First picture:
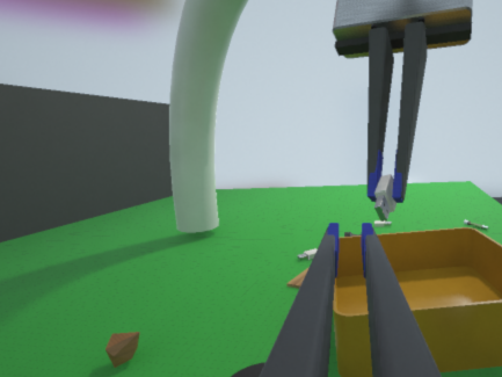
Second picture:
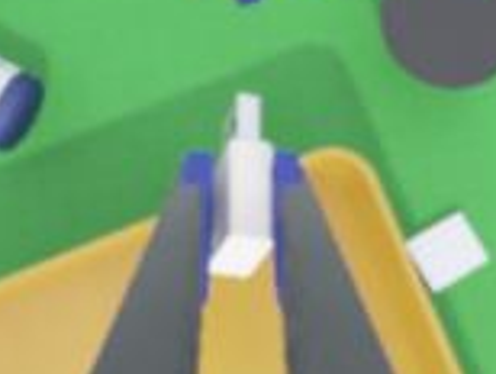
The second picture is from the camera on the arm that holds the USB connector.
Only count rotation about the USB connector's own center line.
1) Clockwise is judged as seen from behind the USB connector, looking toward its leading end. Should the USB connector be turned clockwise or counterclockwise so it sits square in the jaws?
counterclockwise
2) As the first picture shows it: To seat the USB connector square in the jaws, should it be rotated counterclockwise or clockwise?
clockwise
